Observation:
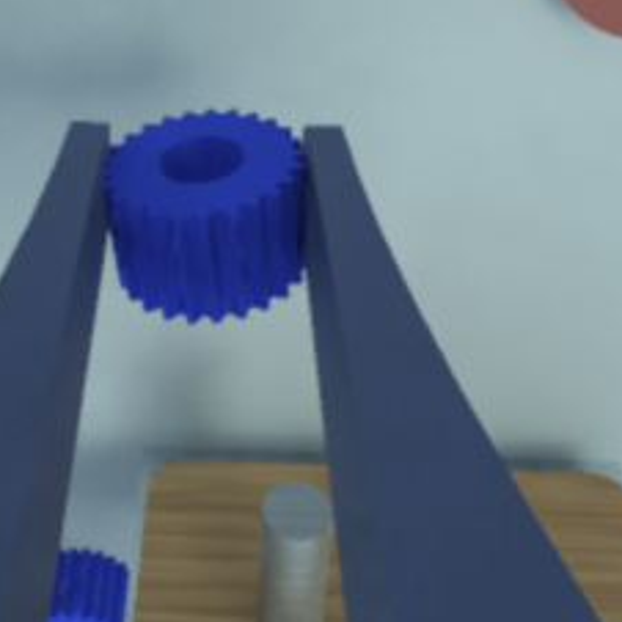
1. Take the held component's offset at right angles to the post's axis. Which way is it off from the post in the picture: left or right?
Left
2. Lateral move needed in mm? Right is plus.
12.5 mm
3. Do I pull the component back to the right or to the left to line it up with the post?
right
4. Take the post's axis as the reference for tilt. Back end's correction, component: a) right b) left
a
